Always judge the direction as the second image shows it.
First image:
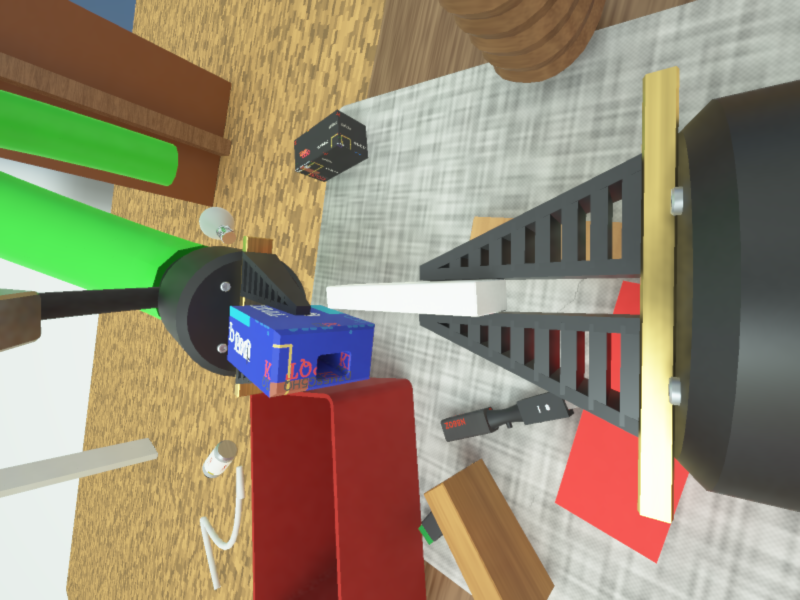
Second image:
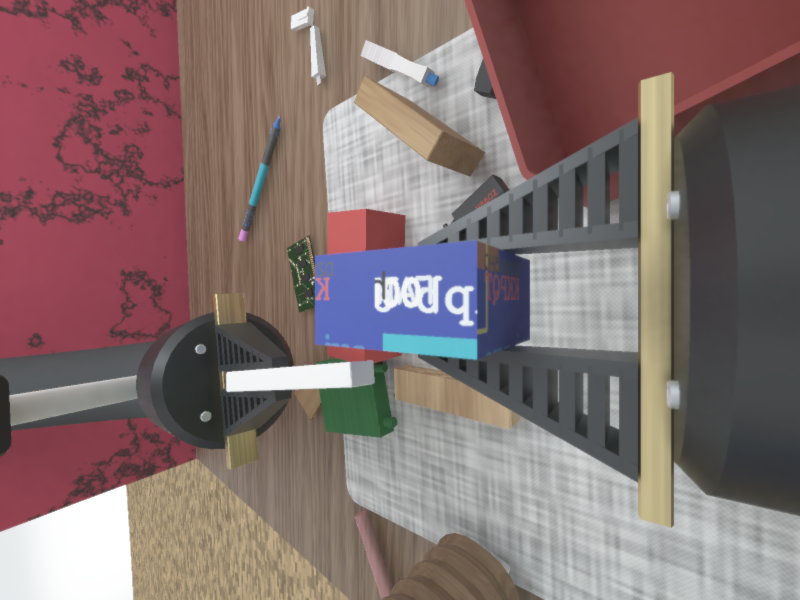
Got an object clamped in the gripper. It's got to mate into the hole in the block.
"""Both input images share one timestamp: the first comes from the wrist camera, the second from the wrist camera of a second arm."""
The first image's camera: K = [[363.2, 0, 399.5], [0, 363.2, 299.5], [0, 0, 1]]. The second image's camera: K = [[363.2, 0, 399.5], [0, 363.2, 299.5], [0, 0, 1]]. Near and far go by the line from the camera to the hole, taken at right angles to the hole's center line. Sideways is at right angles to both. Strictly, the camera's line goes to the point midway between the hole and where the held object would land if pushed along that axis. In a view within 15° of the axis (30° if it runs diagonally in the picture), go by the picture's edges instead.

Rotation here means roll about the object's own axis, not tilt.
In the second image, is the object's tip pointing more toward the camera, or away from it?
toward
